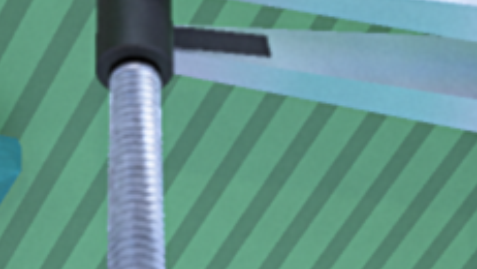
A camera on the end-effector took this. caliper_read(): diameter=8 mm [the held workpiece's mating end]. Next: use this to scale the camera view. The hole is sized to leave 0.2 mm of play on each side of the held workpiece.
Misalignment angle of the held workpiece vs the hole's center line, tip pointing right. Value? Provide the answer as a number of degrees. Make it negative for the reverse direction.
0

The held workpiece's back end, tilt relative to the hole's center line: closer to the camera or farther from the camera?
closer

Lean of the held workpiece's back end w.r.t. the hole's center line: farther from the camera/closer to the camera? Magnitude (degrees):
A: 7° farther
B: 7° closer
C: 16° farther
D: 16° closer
B

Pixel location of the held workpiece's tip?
x=134, y=81

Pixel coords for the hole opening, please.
x=134, y=72

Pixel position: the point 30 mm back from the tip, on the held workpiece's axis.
x=135, y=228

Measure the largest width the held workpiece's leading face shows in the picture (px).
49 px

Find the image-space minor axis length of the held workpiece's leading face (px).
36 px

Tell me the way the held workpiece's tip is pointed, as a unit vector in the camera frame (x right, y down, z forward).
[0.00, -0.78, 0.63]

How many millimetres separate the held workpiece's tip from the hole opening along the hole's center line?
2 mm

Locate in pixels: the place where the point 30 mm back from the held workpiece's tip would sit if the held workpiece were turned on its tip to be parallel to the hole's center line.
x=136, y=244
